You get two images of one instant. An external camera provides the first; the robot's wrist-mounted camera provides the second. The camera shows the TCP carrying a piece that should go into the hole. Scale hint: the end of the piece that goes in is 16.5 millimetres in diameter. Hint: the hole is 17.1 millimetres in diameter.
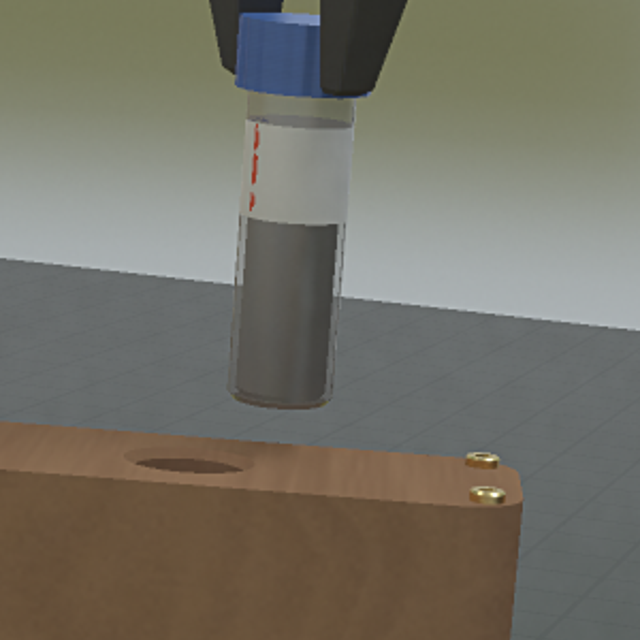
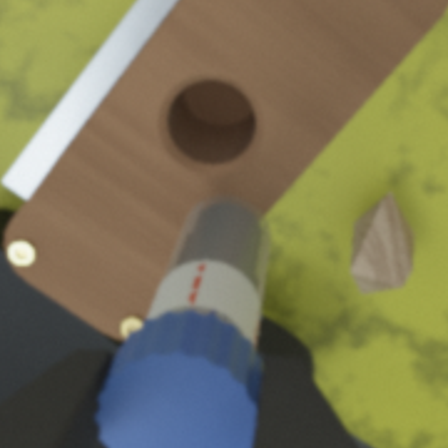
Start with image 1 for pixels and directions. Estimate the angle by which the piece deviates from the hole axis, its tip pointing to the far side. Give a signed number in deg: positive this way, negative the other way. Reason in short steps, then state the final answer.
If it were straight, the piece would be seen about 80° from end-on
It's seen about 78° from end-on
Its tail end leans 80 - 78 = 2° to the near side, so its tip points to the far side
Answer: +2
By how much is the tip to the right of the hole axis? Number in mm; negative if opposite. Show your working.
Tip at (279, 399), hole at (189, 459)
Gap along the axis ≈ 7.9 mm
Pushed straight in, it lands at (275, 449)
Its miss has a component of 85.7 px right
Scale that way ≈ 6.5 px/mm
Offset = 85.7 / 6.5 = 13.2 mm
Answer: +13.2
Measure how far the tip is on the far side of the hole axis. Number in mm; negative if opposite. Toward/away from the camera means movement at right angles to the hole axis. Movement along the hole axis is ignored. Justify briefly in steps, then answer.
Image 1: tip at (279, 399), hole at (189, 459)
Image 2: tip at (227, 233), hole at (210, 125)
Let g be the gap along the axis, d the offset away from image 1's camera, and s the offset to the right in image 1
s ≈ 13.2 mm
In image 1 it looks 10.4 mm out along the axis: 0.98 g + 0.19 d = 10.4
In image 2 it looks 8.5 mm across the axis (right is positive): 0.94 d - 0.34 s = 8.5
Solving: g = 7.9 mm, d = 13.8 mm
Answer: +13.8
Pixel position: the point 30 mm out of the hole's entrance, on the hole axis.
(202, 262)
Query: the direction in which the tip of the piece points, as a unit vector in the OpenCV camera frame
[-0.07, 0.97, 0.25]
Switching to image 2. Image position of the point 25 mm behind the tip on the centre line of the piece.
(210, 296)
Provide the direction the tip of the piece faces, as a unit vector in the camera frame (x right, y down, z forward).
[0.06, -0.34, 0.94]
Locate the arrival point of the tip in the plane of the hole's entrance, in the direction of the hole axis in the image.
(230, 216)
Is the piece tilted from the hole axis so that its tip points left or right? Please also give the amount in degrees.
Right, 2°
